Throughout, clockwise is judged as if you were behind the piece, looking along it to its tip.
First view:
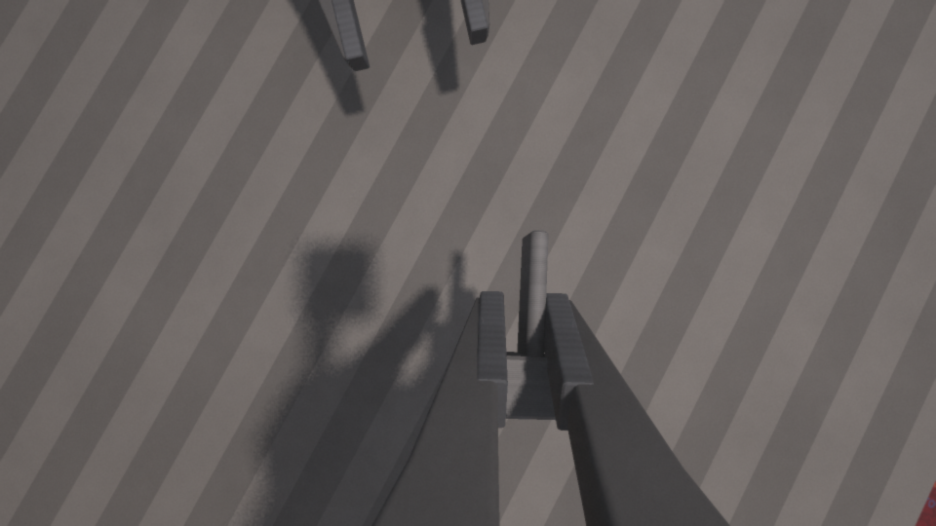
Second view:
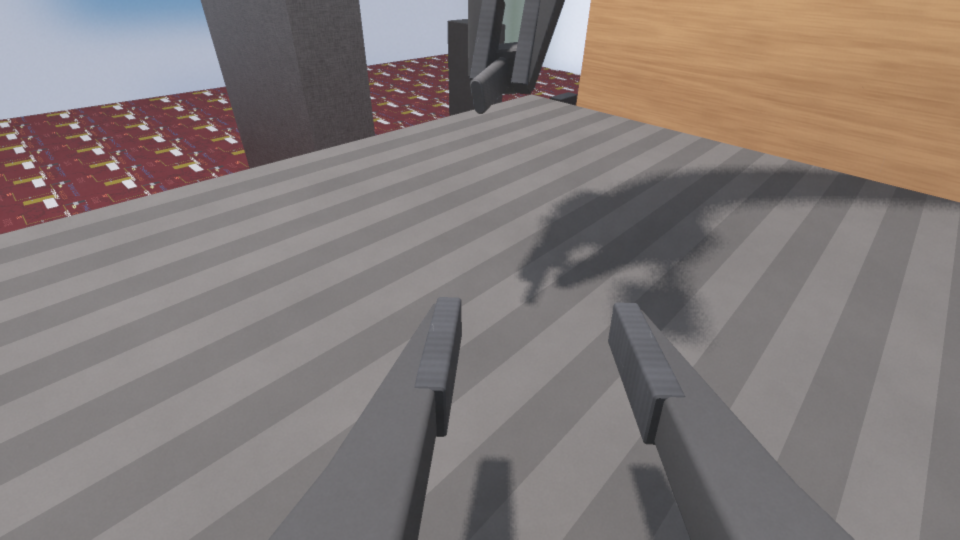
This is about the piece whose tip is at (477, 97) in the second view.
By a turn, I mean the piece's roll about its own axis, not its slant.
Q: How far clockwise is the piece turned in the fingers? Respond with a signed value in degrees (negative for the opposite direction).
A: 10
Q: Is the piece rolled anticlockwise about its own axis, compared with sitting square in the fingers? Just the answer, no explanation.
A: No
